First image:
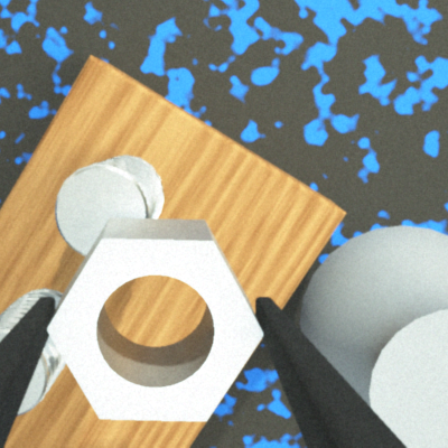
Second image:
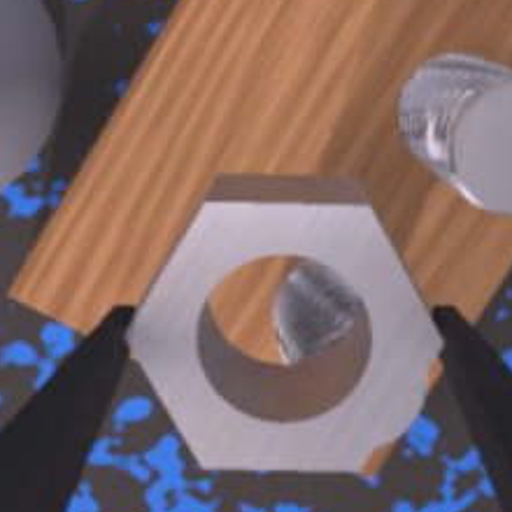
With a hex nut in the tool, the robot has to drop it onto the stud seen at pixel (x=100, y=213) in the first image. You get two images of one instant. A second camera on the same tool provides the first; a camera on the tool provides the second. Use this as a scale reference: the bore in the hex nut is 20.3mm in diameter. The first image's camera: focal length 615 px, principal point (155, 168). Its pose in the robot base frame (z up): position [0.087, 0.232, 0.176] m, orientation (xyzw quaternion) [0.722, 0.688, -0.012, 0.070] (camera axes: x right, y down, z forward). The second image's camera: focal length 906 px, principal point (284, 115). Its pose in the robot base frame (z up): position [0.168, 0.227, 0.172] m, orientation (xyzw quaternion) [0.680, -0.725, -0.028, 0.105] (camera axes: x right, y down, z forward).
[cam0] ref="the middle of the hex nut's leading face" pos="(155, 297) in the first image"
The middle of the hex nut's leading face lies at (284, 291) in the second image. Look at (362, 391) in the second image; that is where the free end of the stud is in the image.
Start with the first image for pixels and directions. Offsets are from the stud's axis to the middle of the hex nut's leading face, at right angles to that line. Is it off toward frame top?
No
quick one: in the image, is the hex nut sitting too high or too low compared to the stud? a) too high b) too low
b
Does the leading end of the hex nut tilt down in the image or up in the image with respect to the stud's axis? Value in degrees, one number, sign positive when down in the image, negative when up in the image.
-3
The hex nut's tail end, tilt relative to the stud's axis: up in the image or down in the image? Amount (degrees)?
3 deg down
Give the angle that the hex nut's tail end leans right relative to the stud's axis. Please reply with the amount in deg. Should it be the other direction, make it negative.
7
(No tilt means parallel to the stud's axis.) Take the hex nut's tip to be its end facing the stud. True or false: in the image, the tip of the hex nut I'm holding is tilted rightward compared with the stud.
False
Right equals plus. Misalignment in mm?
11.3 mm
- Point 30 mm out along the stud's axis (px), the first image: (61, 243)
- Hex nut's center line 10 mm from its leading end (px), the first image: (155, 316)
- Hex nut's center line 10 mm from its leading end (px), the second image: (284, 318)
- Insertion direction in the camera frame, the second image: [-0.11, -0.18, 0.98]
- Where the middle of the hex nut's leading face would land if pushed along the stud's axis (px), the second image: (282, 285)
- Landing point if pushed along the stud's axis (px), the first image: (156, 294)
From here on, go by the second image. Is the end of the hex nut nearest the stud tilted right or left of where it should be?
right
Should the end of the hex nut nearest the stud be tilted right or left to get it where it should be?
left
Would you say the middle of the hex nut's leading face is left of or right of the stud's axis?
Left
